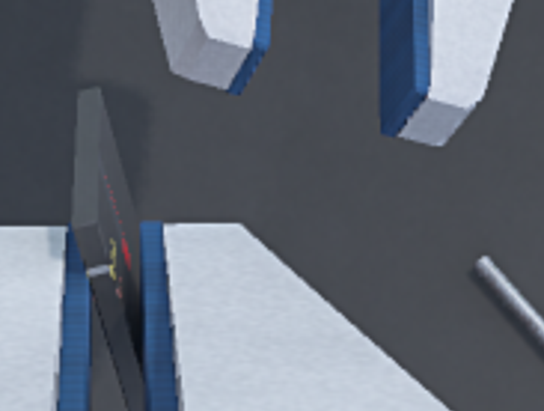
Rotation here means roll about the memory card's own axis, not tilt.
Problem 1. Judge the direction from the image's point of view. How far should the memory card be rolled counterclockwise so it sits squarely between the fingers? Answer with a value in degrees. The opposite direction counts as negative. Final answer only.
-14
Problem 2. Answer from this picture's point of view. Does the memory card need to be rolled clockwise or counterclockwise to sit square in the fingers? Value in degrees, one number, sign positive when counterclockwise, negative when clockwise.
-14
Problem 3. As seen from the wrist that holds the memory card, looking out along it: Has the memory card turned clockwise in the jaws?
no
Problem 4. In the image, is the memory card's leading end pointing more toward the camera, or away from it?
away
